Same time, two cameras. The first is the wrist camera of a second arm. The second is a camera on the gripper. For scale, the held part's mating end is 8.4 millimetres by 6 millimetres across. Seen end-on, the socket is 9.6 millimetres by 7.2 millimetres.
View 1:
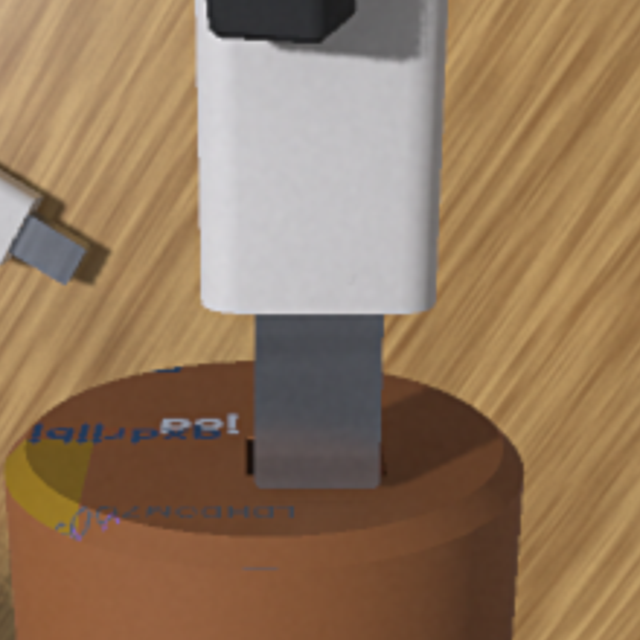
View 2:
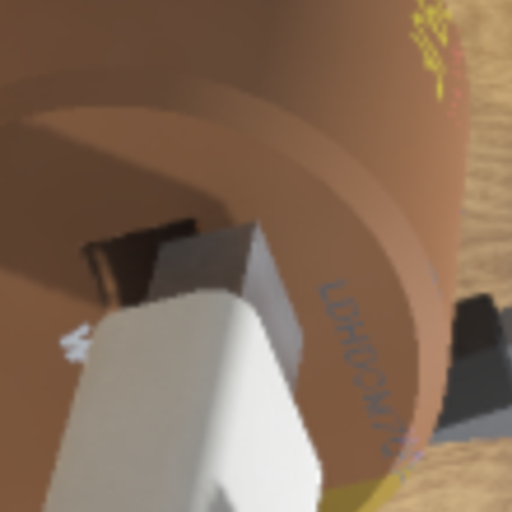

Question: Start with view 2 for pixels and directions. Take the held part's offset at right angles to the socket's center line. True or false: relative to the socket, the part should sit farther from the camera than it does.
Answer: True

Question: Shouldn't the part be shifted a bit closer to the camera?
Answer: No

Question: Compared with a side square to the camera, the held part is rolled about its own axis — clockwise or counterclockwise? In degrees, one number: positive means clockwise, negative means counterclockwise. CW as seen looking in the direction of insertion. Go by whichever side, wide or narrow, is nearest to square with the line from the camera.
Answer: -30

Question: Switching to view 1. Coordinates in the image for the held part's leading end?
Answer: (316, 472)

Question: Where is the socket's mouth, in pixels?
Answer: (313, 455)

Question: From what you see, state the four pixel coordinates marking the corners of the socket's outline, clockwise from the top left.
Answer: (247, 437), (377, 437), (383, 474), (246, 474)

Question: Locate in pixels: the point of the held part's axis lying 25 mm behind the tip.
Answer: (319, 103)

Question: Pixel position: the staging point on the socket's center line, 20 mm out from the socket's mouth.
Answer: (317, 175)

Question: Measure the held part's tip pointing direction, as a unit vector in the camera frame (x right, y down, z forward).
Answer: [-0.01, 0.89, 0.45]

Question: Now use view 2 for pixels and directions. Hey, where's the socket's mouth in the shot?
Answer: (165, 299)

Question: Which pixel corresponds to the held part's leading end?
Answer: (233, 287)

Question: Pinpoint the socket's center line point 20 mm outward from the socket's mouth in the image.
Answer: (116, 499)

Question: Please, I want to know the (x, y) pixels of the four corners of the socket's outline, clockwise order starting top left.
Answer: (81, 248), (193, 219), (248, 350), (138, 376)

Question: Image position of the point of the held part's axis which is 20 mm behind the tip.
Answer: (191, 488)

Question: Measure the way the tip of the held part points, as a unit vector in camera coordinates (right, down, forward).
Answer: [0.11, -0.60, 0.79]

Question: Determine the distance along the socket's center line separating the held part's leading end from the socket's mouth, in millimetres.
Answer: 0.5 mm

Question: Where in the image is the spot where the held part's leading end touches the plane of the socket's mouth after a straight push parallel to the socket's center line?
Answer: (234, 282)

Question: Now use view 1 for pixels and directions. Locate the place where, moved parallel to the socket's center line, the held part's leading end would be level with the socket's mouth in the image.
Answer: (315, 479)
